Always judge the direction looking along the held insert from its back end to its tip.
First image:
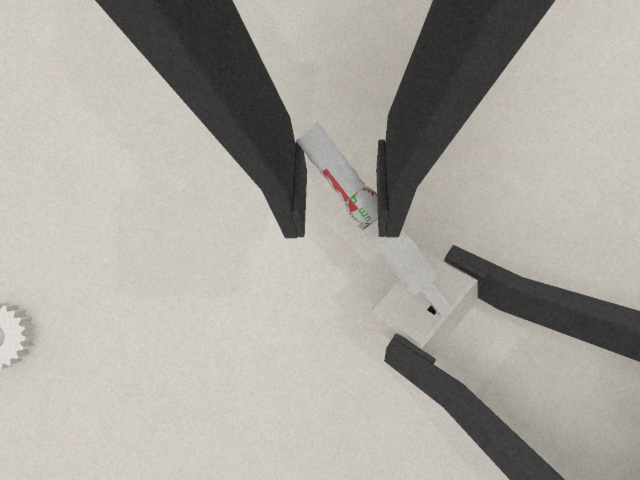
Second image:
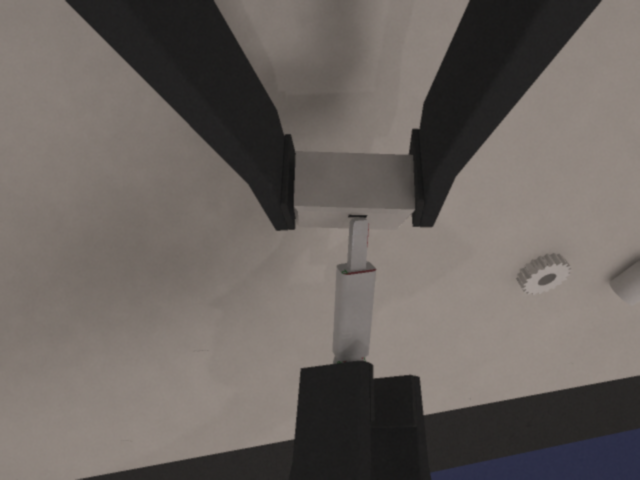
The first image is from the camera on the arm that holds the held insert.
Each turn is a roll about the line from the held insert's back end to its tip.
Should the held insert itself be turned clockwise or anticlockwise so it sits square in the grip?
Clockwise

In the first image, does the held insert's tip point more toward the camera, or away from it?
Away
